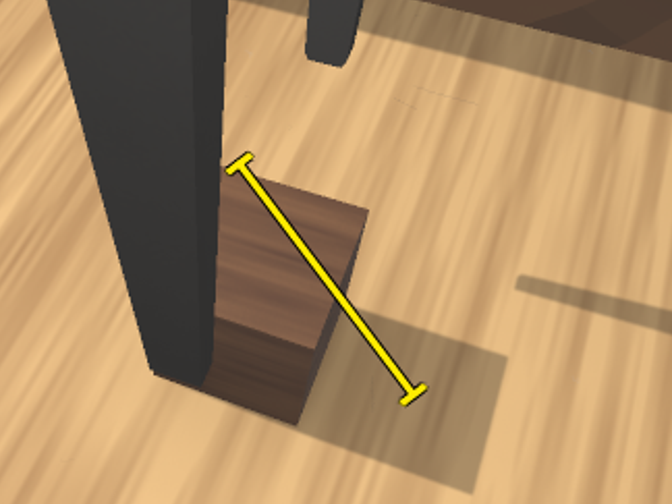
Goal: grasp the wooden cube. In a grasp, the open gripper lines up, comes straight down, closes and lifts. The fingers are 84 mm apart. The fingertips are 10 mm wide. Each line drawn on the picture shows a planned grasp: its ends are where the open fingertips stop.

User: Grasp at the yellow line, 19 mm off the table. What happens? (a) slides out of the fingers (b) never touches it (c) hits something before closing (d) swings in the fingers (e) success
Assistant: a
